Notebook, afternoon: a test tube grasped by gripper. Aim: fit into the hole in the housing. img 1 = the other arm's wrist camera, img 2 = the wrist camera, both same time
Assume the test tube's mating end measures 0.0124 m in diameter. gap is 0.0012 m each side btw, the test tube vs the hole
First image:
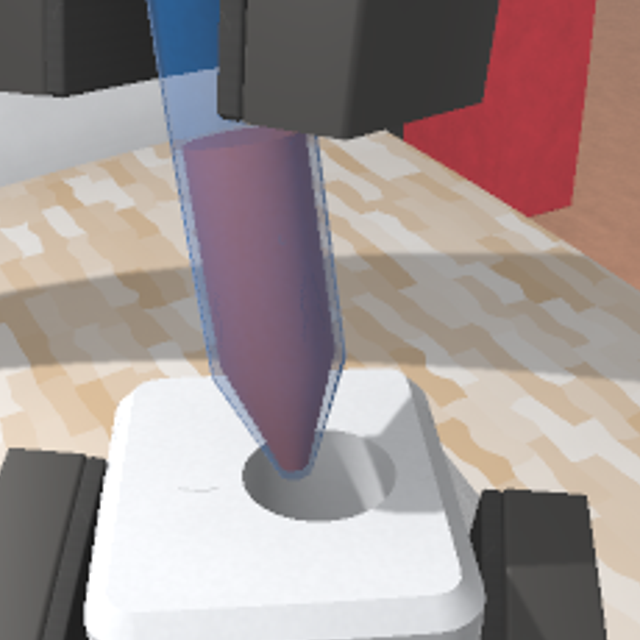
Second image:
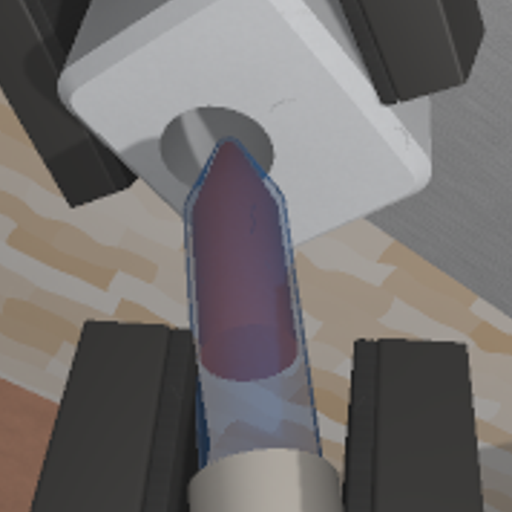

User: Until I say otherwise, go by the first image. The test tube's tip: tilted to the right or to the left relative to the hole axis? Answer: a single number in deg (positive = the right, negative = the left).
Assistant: +7
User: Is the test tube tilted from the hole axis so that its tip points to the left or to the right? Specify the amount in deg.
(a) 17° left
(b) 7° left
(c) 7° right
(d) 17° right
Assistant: c
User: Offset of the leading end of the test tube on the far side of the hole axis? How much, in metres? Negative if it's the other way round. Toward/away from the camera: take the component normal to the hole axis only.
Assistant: 0.000
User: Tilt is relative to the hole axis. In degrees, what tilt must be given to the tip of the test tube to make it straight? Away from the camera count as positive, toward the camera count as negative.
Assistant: +9°
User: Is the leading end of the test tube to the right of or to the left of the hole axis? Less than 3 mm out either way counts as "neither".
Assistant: neither
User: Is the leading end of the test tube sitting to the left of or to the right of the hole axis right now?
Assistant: left
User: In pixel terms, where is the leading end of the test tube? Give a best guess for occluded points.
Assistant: [295, 472]
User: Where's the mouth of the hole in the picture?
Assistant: [319, 472]
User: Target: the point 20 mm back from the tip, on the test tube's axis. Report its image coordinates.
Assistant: [264, 271]
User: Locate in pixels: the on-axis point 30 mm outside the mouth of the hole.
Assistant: [315, 174]
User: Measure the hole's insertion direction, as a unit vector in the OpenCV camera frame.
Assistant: [0.00, 0.81, 0.58]
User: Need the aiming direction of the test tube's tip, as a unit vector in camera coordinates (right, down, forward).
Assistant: [0.12, 0.89, 0.45]
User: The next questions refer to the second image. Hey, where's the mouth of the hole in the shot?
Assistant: [216, 152]
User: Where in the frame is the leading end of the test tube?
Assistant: [228, 145]
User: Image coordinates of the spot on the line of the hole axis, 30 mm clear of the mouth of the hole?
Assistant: [182, 332]
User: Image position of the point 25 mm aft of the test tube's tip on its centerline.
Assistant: [243, 301]
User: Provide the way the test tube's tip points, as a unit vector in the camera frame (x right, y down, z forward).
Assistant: [-0.13, -0.80, 0.59]
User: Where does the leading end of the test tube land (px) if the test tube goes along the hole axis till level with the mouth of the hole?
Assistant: [228, 143]
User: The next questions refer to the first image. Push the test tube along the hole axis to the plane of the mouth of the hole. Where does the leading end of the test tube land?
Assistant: [295, 475]
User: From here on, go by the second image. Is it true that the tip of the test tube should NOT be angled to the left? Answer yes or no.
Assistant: yes
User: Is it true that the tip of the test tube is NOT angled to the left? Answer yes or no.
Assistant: no
